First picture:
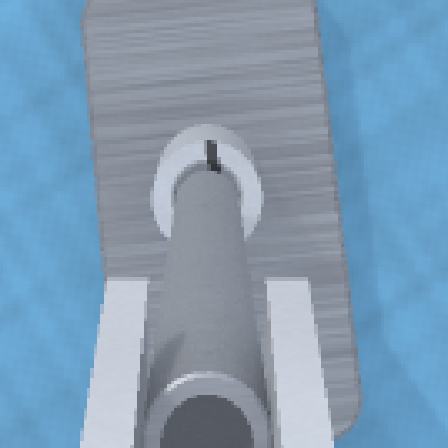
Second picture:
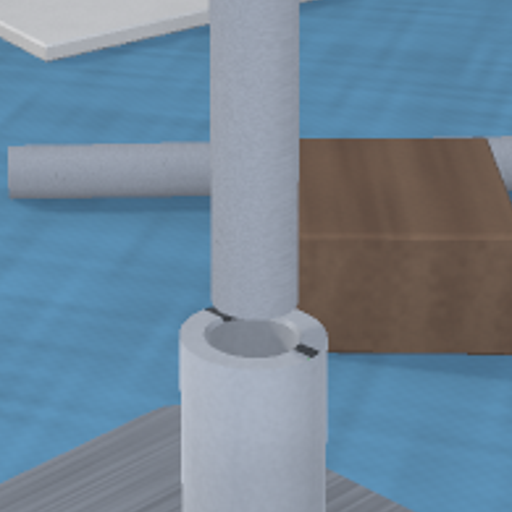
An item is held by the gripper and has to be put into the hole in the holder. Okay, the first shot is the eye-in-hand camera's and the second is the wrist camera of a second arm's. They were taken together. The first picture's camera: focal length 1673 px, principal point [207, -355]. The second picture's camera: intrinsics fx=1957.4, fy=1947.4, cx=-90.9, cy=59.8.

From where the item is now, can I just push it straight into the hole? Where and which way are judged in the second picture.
Yes. It's lined up and straight, so slide it straight in.
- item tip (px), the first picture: [207, 204]
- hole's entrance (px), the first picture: [207, 198]
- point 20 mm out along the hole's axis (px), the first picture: [207, 216]
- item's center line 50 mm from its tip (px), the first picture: [207, 259]
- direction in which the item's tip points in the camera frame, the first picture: [0.00, 0.19, 0.98]
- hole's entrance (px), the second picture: [253, 334]
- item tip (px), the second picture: [254, 300]
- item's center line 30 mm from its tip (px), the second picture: [254, 54]
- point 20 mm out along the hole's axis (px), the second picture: [253, 175]
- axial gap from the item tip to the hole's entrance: 4 mm
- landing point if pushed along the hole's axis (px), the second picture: [254, 335]
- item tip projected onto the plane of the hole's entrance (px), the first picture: [207, 200]
